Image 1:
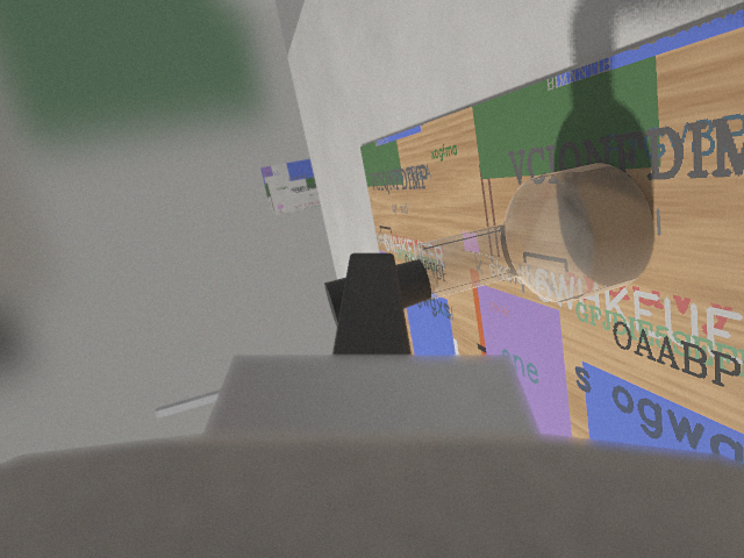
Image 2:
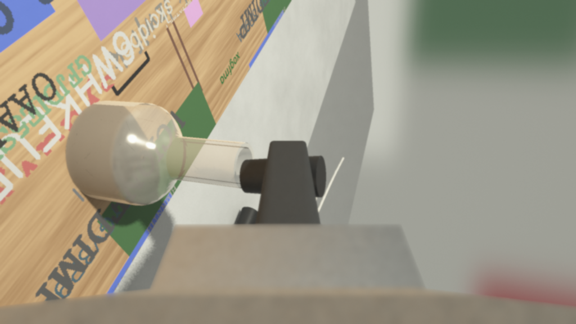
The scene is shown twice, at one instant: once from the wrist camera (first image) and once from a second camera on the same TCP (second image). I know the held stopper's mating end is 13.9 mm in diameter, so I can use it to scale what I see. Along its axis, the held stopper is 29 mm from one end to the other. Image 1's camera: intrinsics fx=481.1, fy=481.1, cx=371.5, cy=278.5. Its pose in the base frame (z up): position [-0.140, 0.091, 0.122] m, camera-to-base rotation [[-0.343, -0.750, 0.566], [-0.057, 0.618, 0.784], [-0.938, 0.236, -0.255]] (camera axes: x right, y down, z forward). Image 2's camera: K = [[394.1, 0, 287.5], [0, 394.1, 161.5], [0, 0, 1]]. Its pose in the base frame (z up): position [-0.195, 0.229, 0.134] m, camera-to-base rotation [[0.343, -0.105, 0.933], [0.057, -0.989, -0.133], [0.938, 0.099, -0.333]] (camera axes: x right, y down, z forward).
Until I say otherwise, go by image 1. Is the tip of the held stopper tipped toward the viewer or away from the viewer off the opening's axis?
toward

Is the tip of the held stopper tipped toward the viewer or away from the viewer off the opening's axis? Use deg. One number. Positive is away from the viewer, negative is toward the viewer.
-6

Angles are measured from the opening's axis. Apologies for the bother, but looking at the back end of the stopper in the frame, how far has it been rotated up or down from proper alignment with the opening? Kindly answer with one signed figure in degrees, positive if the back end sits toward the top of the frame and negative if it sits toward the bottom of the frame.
-2°

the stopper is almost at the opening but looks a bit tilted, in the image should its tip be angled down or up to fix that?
its tip should be angled down.

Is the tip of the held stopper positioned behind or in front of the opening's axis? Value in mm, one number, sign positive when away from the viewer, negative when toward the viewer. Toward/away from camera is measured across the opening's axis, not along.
-5

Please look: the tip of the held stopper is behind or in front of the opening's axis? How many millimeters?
in front, 5 mm

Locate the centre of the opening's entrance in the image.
[425, 271]

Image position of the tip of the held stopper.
[423, 279]

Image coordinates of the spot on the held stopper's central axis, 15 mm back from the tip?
[376, 293]

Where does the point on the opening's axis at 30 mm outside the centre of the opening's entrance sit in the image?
[333, 294]

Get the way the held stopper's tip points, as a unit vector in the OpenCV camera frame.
[0.95, -0.28, 0.16]

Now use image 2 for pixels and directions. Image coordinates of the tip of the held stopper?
[246, 176]

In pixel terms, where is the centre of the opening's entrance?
[244, 165]

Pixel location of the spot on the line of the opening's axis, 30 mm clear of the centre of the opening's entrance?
[319, 174]

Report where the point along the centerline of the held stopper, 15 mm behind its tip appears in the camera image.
[284, 176]

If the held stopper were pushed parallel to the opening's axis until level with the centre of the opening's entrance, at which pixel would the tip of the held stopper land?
[238, 175]

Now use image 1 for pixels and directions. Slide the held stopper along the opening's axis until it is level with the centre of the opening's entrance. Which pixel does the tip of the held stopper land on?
[433, 276]

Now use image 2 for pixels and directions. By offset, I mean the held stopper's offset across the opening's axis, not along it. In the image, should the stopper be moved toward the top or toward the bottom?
Top

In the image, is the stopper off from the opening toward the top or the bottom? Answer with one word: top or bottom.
bottom

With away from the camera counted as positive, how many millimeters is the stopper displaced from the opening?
-4 mm
